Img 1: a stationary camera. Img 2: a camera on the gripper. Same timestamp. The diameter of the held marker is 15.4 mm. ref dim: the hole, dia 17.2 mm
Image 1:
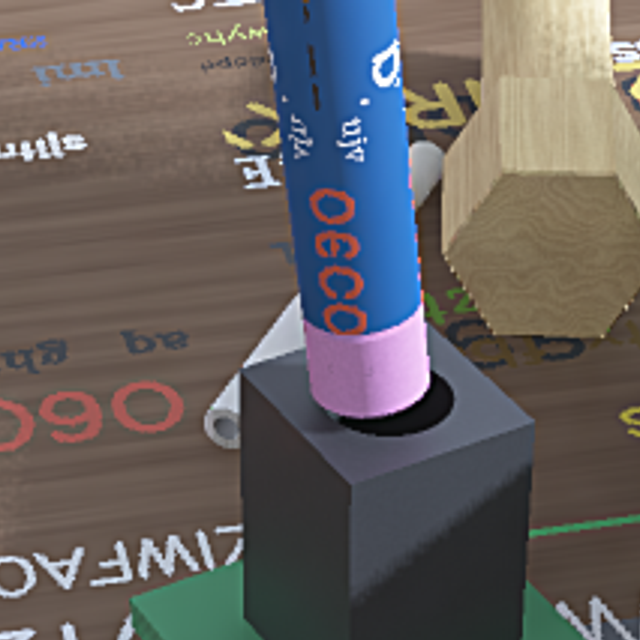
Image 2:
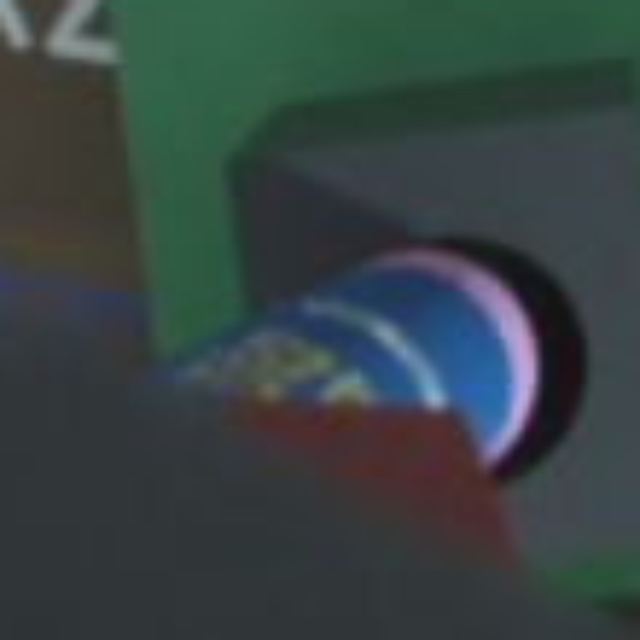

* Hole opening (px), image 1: [388, 398]
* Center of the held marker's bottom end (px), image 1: [370, 389]
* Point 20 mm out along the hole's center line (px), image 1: [391, 267]
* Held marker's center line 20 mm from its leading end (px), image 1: [356, 255]
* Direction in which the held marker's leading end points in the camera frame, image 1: [0.09, 0.76, 0.64]
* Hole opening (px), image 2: [459, 364]
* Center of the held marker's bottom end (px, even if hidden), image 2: [421, 366]
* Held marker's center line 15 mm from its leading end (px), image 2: [389, 388]
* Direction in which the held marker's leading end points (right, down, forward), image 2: [0.08, 0.06, 1.00]
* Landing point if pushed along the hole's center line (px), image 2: [423, 361]
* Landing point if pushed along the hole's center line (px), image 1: [370, 401]

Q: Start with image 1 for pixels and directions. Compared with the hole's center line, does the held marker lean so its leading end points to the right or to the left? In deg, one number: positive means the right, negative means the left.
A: 6

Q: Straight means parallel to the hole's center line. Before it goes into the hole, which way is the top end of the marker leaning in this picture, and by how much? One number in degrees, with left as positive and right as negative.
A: 6°
